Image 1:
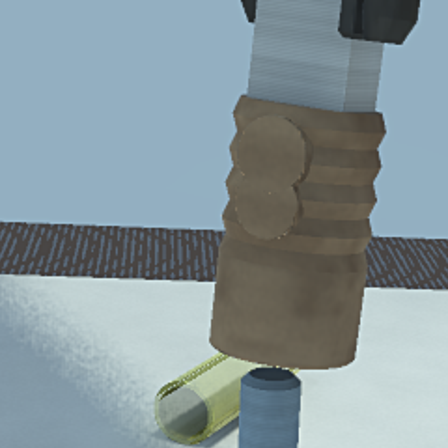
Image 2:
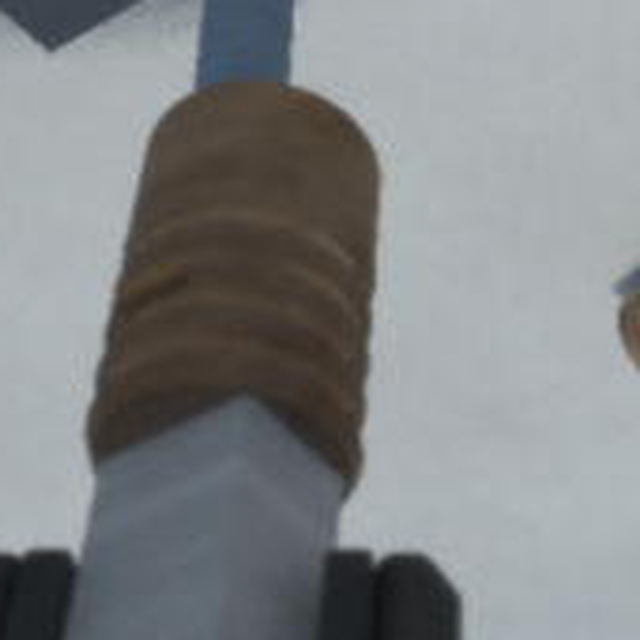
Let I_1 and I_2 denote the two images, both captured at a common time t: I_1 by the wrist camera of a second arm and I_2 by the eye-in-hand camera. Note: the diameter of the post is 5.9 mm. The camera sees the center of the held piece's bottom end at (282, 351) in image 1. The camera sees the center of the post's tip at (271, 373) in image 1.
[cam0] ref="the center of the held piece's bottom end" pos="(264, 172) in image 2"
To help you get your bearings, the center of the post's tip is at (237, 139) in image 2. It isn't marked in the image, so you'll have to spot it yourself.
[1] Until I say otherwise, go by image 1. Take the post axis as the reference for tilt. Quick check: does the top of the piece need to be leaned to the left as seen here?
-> Yes.
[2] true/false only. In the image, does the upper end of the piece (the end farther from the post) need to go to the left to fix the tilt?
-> true
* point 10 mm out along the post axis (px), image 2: (227, 265)
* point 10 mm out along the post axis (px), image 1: (276, 272)
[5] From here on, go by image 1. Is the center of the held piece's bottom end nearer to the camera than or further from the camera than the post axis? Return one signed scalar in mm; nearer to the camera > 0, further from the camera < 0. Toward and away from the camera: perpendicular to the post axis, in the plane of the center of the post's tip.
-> 1.5
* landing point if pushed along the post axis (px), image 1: (280, 379)
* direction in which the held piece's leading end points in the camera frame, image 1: [-0.13, 0.95, 0.29]
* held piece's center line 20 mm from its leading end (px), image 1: (307, 137)
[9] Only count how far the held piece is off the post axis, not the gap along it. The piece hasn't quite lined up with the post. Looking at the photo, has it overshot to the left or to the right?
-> It has overshot to the right.
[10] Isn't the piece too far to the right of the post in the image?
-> Yes
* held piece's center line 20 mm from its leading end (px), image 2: (228, 426)
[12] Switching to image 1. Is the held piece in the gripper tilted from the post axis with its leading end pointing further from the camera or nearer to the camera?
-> nearer
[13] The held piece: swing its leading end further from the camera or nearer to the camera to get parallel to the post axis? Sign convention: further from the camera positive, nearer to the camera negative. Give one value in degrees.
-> 5
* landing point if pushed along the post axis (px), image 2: (266, 139)
